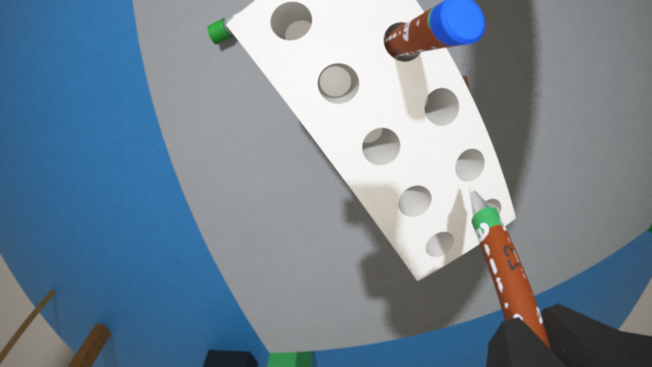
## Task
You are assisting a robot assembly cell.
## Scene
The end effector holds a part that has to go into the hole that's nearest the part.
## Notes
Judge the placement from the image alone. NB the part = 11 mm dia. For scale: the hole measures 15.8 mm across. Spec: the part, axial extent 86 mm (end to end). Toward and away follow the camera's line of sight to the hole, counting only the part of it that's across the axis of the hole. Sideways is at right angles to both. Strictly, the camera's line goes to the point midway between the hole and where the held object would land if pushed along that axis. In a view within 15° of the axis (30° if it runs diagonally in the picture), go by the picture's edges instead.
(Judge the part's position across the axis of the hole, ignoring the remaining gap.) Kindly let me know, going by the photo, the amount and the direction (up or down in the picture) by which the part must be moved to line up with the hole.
Up, 7.2 mm
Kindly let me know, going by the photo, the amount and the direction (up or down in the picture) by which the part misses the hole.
Down, 7.2 mm
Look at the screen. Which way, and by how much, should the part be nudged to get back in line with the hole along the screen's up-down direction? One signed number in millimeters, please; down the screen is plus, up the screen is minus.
-7.2 mm
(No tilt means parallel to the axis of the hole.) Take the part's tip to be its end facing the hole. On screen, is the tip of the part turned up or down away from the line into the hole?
up
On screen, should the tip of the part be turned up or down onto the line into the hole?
down
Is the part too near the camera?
Yes
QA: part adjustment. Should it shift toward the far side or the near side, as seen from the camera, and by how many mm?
Far side, 1.5 mm
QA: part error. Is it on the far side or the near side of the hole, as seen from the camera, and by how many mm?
Near side, 1.5 mm
